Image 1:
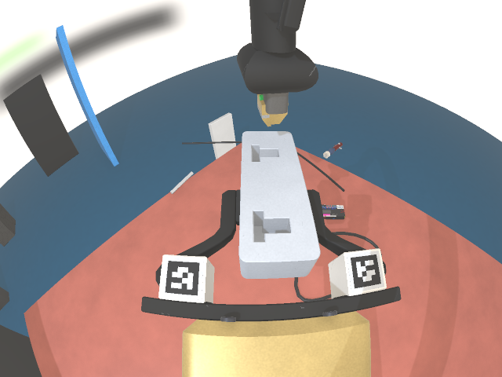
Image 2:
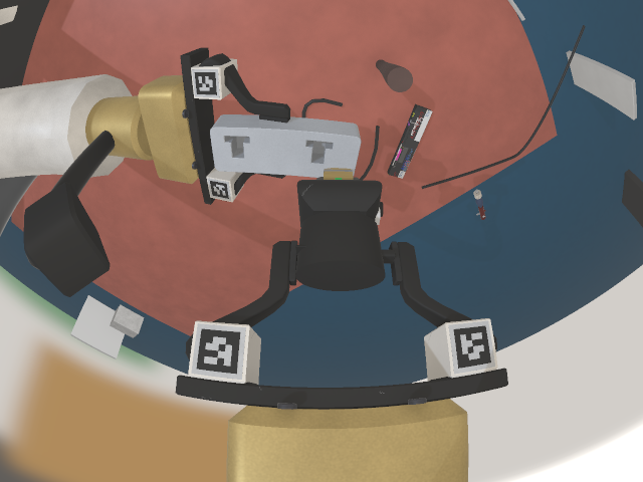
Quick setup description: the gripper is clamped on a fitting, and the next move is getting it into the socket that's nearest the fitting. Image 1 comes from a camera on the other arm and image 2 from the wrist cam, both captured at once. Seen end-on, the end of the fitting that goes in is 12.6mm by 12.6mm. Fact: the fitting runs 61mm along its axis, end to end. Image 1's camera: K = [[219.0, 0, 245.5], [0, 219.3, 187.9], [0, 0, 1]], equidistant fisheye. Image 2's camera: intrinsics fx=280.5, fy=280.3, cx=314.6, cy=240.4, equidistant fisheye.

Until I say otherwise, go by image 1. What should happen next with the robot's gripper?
Tilt the fitting's rear end 2° right, pivoting on its tip. Roll it 7° clockwise, as seen from its rear end. Move the fitting 2.7 mm left and 9.9 mm to the near side. Then slide it straight in.
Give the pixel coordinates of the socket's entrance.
(265, 152)
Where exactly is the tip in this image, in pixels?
(272, 122)
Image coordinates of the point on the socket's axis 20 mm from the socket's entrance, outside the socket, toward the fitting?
(267, 115)
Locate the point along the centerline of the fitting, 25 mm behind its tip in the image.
(273, 74)
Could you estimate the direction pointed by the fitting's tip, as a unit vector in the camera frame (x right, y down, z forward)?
[0.06, 0.67, 0.74]
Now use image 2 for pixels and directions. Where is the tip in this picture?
(337, 173)
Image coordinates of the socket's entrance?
(318, 152)
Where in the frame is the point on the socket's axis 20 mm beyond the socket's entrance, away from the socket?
(317, 175)
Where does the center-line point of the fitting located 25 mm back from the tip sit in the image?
(338, 206)
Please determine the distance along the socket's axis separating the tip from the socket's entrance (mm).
11.0 mm
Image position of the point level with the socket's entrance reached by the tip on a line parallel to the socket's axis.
(336, 161)
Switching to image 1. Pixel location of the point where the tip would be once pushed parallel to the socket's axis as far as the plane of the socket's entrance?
(271, 141)
